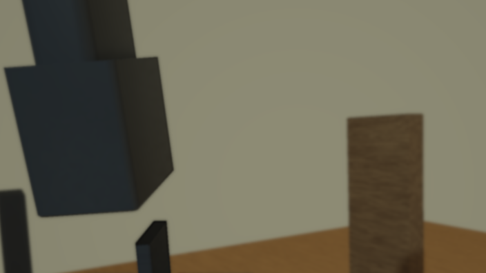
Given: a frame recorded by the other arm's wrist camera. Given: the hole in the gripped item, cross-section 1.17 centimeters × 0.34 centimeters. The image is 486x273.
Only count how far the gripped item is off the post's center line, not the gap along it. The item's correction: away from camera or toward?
Away from the camera.

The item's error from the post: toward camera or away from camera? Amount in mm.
Toward camera, 1.7 mm.

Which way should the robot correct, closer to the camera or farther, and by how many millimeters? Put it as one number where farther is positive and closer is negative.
+1.7 mm

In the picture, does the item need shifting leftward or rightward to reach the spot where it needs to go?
It needs shifting rightward.

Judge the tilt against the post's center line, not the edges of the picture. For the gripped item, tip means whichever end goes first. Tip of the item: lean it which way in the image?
Left

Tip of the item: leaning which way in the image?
Right

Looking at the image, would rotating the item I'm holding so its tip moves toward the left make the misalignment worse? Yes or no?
No
